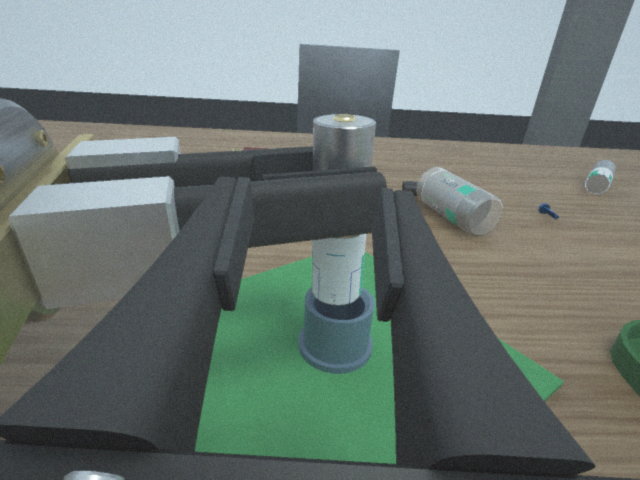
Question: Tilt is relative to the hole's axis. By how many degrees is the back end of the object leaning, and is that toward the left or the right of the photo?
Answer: 2.2°, toward the left.
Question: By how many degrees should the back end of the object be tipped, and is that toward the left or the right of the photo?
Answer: 2.2°, toward the right.
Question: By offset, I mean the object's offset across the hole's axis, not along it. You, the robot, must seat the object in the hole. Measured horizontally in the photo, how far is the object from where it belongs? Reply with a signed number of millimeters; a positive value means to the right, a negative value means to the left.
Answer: -1.8 mm
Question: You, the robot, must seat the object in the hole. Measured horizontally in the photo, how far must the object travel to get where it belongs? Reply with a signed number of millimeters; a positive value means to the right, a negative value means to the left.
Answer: +1.8 mm
